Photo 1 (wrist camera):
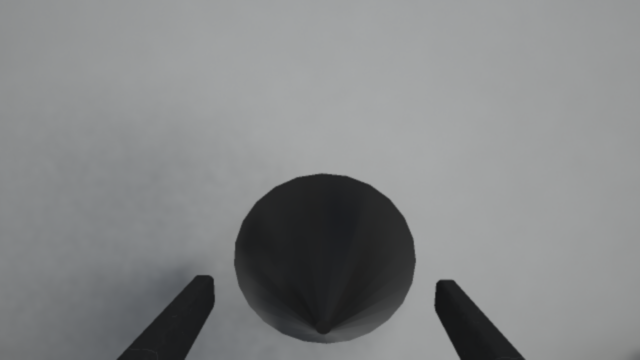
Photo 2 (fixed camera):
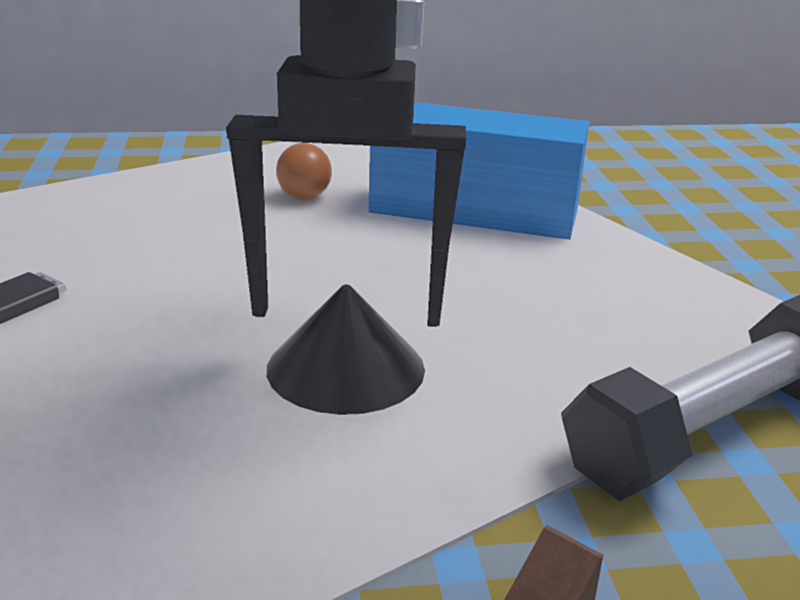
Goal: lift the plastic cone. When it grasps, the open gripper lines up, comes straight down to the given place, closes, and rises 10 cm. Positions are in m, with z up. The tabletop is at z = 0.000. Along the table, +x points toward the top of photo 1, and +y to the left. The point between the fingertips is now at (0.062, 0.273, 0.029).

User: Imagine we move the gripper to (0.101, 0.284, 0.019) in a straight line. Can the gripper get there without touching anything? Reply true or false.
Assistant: true

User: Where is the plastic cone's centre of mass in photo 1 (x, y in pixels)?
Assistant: (324, 275)
